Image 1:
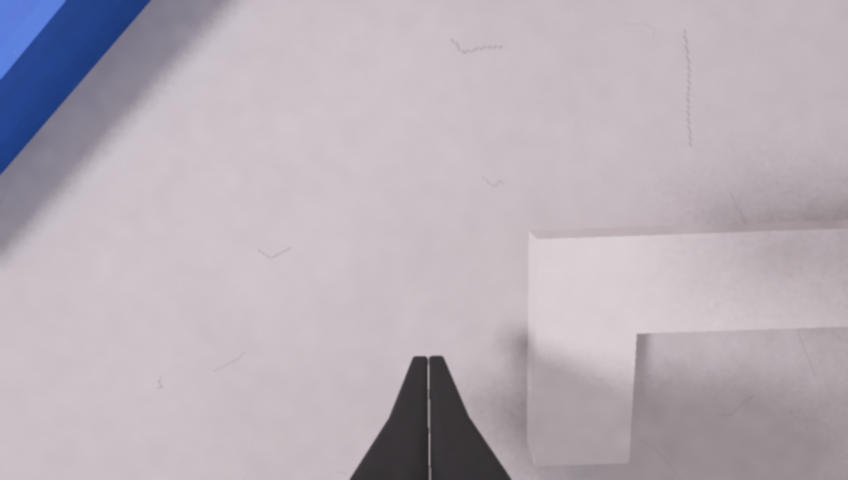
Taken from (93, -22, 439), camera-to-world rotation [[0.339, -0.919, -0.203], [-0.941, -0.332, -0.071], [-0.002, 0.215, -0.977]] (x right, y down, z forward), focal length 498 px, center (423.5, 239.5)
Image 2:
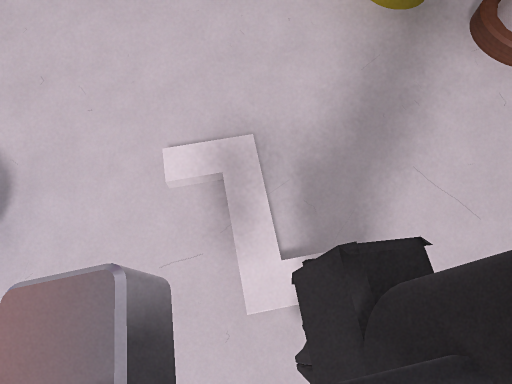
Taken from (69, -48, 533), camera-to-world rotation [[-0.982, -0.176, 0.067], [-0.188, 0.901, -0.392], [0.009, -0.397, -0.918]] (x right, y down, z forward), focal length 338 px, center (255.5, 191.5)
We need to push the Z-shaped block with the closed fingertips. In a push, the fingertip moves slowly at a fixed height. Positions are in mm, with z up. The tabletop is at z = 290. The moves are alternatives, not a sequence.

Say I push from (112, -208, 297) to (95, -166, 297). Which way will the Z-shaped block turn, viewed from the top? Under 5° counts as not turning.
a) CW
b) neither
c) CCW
b

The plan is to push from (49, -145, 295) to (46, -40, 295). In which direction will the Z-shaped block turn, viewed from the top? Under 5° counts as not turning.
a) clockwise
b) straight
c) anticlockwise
a

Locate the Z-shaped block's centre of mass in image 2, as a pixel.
(250, 216)

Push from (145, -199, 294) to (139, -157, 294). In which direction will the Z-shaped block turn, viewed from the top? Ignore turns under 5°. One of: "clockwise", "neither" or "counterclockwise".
counterclockwise

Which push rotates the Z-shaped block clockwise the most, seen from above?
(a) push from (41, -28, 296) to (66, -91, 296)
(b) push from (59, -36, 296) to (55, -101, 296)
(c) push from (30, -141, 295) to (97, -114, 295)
(c)

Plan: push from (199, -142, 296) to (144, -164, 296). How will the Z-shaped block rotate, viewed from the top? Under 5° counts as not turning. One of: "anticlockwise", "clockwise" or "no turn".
clockwise

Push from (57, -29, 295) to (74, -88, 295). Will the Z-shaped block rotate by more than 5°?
No.

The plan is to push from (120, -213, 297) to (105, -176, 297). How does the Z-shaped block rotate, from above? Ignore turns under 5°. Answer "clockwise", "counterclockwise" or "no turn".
no turn
